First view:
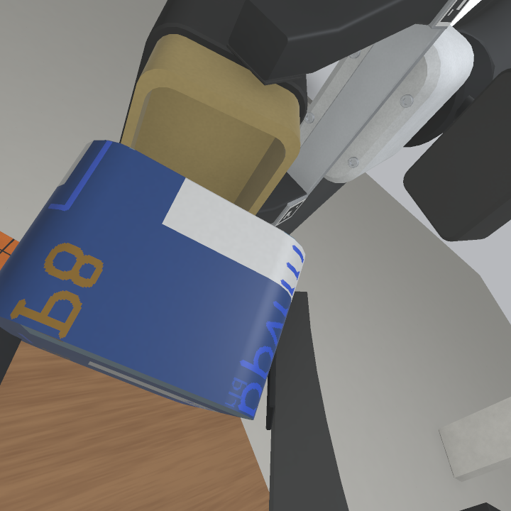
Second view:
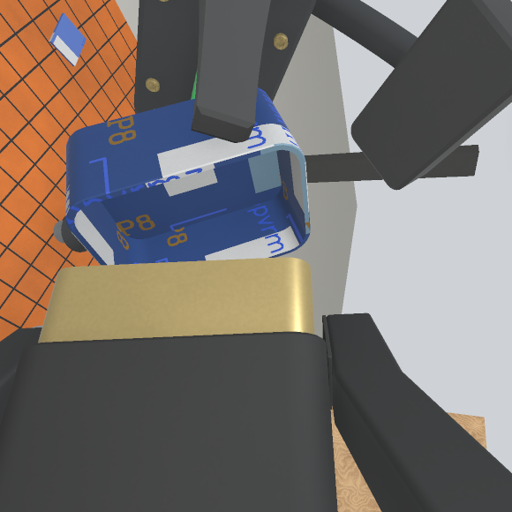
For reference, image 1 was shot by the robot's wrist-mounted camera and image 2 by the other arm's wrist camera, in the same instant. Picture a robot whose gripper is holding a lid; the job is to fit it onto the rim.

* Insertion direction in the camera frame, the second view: [0.04, 0.90, -0.44]
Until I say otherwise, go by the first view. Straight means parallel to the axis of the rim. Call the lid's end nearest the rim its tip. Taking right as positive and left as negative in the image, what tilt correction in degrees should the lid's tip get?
-11°
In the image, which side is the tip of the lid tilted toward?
Right
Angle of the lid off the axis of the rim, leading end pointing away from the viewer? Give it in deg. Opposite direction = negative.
-17
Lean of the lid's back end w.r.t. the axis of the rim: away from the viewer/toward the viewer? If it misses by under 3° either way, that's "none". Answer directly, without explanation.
Away
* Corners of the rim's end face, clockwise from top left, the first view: [143, 58], [310, 138], [217, 267], [98, 227]
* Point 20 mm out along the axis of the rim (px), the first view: [175, 250]
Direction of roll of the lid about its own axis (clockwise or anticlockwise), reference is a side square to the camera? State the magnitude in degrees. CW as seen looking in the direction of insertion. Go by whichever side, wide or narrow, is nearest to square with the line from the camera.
4° clockwise
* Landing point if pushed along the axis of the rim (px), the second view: [203, 297]
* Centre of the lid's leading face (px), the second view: [208, 231]
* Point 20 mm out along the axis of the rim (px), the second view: [208, 227]
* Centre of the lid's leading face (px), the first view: [174, 246]
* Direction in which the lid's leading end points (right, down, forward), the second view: [0.35, 0.76, -0.55]
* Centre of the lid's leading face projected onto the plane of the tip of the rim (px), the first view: [188, 188]
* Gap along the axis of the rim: 19.1 mm
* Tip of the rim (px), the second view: [202, 297]
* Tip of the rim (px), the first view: [189, 189]
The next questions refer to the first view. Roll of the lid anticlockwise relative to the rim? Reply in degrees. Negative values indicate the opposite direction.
-1
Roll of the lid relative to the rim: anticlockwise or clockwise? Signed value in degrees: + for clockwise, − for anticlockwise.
1
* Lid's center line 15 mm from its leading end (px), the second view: [197, 195]
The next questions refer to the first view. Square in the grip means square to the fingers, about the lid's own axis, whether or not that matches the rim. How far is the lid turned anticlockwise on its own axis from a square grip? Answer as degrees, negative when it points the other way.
-25
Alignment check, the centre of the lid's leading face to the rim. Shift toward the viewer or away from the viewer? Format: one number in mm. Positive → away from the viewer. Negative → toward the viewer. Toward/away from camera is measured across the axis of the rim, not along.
0.2
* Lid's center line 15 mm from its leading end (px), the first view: [143, 309]
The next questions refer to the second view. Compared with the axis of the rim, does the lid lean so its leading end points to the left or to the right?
Right
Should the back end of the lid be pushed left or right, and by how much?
Right, 15°
